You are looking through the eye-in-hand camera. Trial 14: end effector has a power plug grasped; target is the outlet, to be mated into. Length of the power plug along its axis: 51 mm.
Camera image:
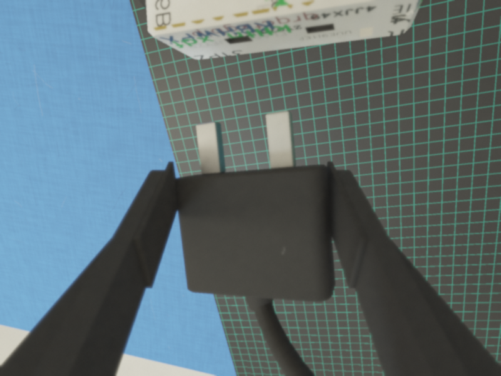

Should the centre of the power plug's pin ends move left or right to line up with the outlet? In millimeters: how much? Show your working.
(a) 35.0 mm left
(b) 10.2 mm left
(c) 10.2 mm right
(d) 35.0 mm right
Tip at [241, 117], outlet at [277, 34]
Gap along the axis ≈ 20.8 mm
Pushed straight in, it lands at [240, 41]
Its miss has a component of 37.6 px left
Scale that way ≈ 3.69 px/mm
Offset = 37.6 / 3.69 = 10.2 mm
=> c
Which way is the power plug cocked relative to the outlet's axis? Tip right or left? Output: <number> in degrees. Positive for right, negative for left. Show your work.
Tip at [241, 117]
50 mm back along its center line: [258, 284]
If it were straight, that would be at [246, 283]
The difference has a component of 12.7 px right
At about 3.27 px/mm, that's 12.7 / 3.27 = 3.9 mm
Its tail end leans asin(3.9 / 50) = 4° that way, so its tip points left
=> -4
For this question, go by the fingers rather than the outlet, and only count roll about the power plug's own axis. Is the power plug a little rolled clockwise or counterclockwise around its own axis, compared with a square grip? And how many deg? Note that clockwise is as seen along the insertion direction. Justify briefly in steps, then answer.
Across its tip, its midline runs from [199, 124] to [289, 110]
Square in the fingers, that would run from [193, 122] to [290, 112]
So it's rolled about 21° counterclockwise
=> 21° counterclockwise
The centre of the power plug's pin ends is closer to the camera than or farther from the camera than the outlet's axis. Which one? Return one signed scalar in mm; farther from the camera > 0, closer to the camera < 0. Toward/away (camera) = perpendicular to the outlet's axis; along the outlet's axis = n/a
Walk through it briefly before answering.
Tip at [241, 117], outlet at [277, 34]
Gap along the axis ≈ 20.8 mm
Pushed straight in, it lands at [240, 41]
Its miss has a component of 5.8 px farther from the camera
Scale that way ≈ 1.27 px/mm
Offset = 5.8 / 1.27 = 4.6 mm
=> +4.6
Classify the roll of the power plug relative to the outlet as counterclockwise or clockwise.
counterclockwise
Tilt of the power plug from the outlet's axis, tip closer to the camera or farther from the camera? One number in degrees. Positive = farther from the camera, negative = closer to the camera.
+1
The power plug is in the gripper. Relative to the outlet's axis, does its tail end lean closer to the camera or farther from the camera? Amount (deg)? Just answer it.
1° closer
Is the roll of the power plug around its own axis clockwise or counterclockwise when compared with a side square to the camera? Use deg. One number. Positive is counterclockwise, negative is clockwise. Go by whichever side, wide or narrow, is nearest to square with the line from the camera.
+22
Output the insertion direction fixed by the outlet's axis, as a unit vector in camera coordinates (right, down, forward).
[-0.02, -0.99, -0.13]
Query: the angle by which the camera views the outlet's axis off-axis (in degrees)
71
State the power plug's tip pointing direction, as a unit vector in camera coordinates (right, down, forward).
[-0.10, -0.99, -0.10]
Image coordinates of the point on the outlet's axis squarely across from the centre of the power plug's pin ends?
[278, 115]
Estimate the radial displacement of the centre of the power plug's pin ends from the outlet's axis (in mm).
11.2
